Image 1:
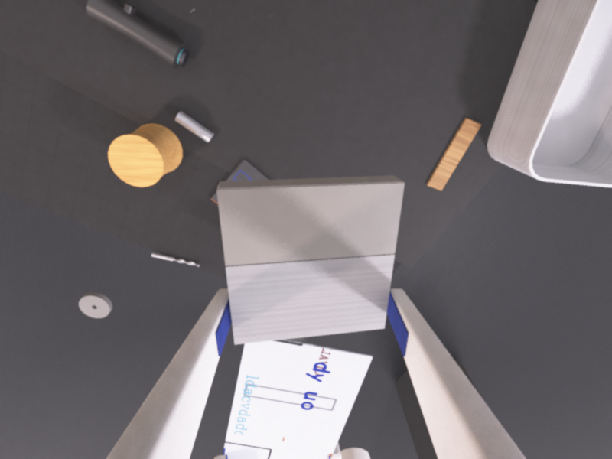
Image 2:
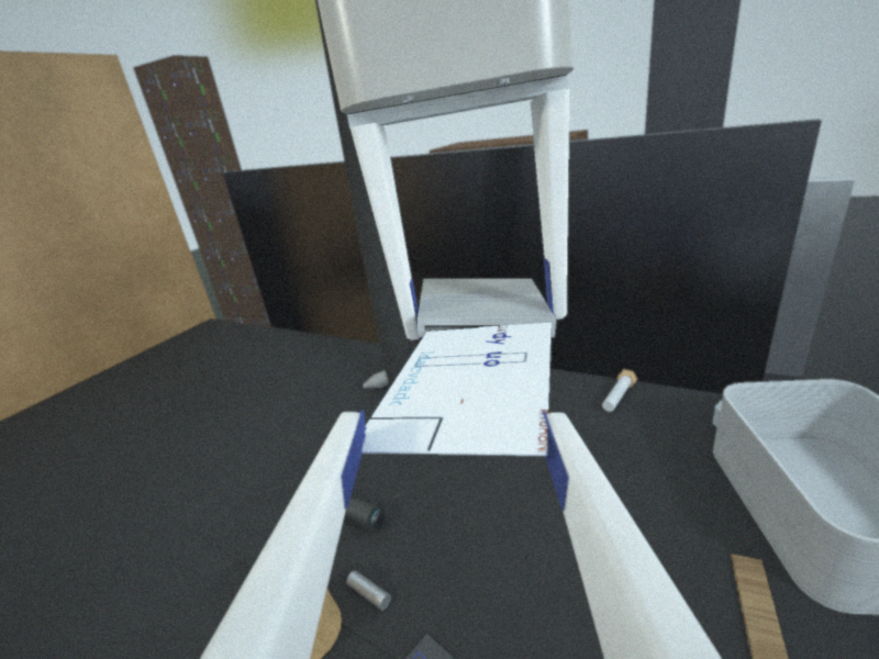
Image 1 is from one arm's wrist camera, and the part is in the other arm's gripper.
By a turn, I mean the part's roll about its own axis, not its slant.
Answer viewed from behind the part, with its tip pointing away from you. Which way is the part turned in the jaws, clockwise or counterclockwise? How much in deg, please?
Counterclockwise, 10°

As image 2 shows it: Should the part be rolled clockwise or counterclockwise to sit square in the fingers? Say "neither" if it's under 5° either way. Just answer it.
Clockwise

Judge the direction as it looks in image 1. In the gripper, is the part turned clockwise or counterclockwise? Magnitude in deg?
Clockwise, 10°

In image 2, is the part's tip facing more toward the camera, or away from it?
Away

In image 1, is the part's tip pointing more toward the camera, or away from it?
Toward

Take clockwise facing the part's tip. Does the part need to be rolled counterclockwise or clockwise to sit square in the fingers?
Counterclockwise
